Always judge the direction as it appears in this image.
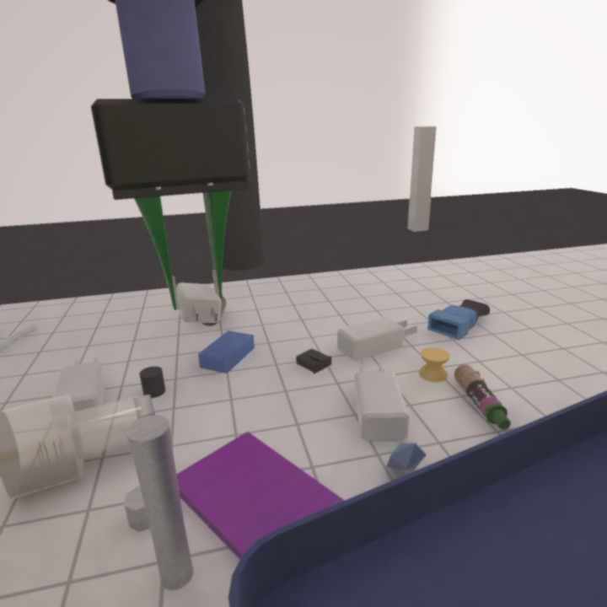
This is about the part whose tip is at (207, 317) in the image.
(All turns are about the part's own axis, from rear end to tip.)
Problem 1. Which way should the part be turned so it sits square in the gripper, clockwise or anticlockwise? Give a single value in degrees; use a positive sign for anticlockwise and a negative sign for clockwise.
12

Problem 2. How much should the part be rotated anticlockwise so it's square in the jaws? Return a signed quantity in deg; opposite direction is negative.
12

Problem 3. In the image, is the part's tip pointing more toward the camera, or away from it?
Toward
